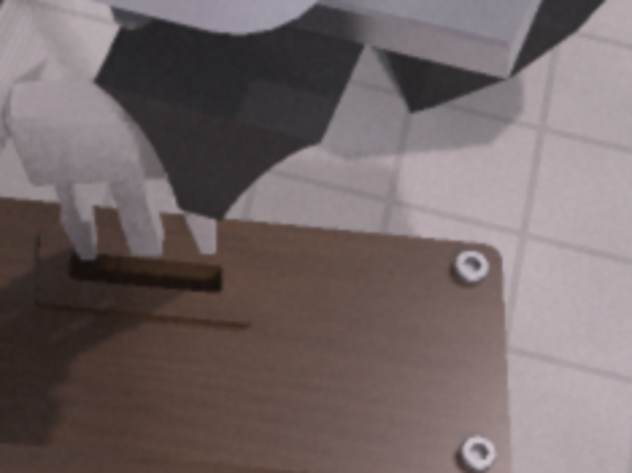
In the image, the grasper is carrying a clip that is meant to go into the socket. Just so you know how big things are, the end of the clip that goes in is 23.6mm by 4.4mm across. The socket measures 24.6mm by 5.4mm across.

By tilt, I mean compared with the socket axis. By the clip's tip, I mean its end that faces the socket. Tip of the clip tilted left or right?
Right

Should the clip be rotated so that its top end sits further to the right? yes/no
yes

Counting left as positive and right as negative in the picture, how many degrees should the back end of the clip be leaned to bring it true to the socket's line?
-14°

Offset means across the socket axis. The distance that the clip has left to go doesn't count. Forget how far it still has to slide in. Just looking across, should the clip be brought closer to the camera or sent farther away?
closer

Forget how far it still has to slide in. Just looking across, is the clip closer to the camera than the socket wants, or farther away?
farther away

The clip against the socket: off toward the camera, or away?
away

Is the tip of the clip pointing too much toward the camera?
No

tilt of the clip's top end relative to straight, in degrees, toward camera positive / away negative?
+8°

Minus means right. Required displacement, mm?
-1 mm

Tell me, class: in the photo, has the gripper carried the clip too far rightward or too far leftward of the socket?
It has carried it too far leftward.

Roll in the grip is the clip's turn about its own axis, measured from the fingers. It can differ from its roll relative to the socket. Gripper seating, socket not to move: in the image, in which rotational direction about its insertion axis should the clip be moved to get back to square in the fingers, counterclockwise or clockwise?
Clockwise

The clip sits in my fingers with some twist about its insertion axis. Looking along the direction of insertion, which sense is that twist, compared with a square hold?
Counterclockwise
